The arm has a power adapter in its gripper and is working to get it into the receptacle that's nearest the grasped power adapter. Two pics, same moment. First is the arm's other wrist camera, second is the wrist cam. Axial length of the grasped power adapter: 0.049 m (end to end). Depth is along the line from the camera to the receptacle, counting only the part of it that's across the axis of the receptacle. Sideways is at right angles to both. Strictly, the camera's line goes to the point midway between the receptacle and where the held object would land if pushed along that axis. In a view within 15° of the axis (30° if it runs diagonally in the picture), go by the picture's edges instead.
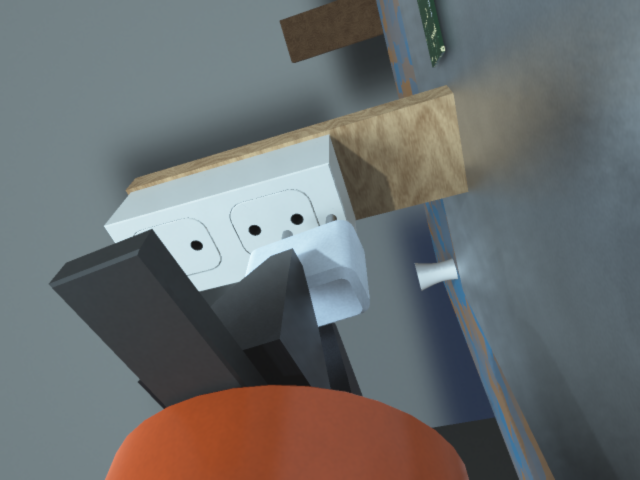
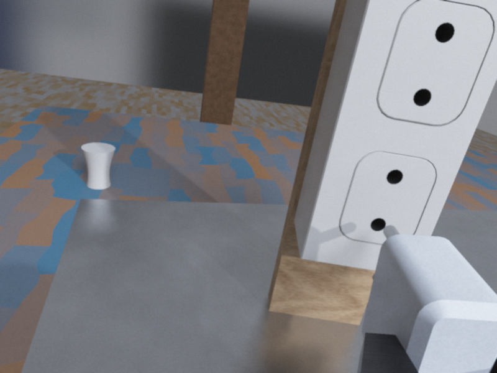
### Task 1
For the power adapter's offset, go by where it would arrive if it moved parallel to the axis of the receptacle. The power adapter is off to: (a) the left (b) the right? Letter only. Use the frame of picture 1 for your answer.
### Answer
b
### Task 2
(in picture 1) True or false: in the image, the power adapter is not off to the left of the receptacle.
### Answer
True
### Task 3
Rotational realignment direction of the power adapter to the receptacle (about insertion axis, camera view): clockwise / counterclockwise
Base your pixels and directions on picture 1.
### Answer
clockwise
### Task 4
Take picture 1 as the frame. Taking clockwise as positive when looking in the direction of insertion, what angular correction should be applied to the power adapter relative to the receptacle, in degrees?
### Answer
6°
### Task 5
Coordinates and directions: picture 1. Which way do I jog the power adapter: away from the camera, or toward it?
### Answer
away
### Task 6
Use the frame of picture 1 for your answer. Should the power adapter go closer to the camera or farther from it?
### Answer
Farther
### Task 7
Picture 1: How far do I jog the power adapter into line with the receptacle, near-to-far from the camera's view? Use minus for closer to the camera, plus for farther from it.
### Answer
+7.6 mm
